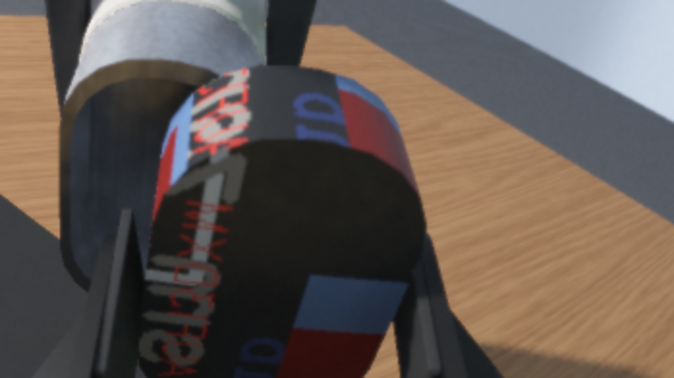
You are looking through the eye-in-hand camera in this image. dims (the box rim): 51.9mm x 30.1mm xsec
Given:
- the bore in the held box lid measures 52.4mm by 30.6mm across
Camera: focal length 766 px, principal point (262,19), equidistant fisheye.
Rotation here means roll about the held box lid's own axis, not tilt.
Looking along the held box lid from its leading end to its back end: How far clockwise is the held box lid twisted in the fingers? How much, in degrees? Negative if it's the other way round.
-11
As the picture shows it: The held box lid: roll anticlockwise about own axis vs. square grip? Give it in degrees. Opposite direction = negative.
-11
